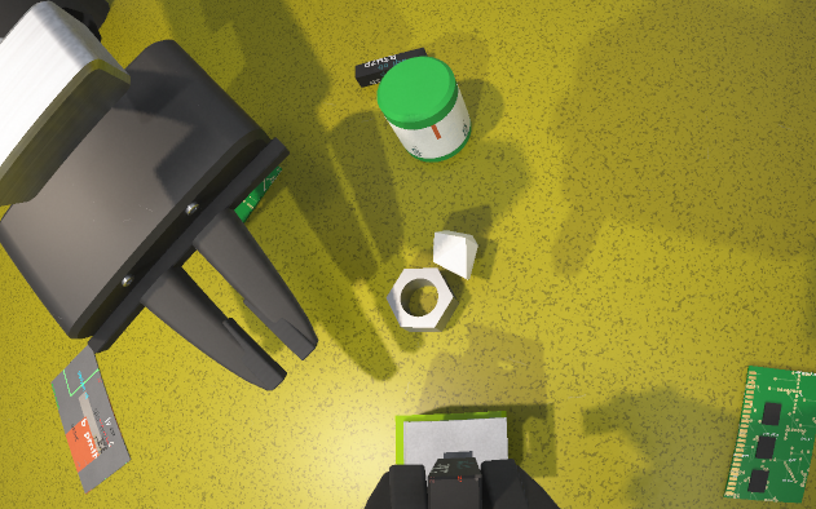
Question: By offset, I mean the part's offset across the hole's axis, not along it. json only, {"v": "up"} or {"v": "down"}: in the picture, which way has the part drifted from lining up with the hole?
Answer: {"v": "up"}
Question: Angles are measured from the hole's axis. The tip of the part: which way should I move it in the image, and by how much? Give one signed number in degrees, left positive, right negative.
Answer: 10°
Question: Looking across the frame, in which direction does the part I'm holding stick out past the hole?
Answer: To the left.
